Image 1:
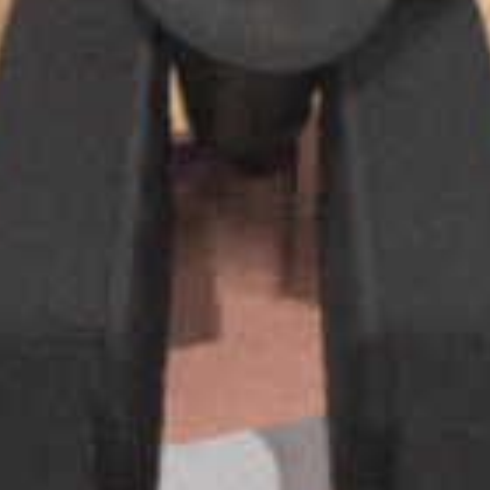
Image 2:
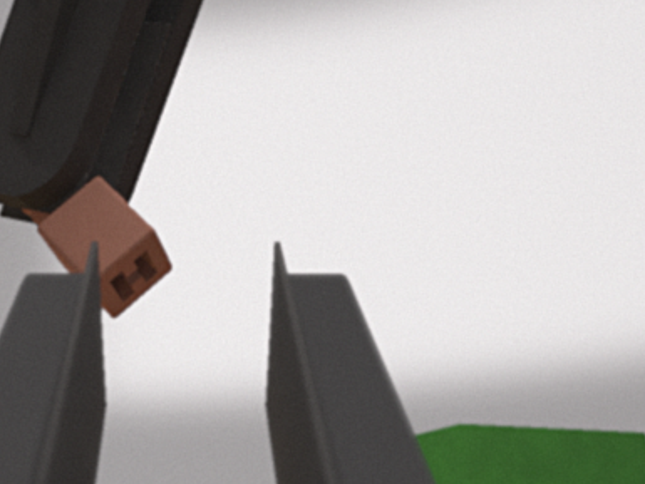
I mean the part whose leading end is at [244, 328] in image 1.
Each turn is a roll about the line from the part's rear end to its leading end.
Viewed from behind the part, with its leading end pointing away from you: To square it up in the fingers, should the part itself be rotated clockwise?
Yes

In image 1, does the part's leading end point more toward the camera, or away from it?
Away

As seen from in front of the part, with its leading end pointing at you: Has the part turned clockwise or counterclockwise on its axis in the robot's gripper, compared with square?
Clockwise
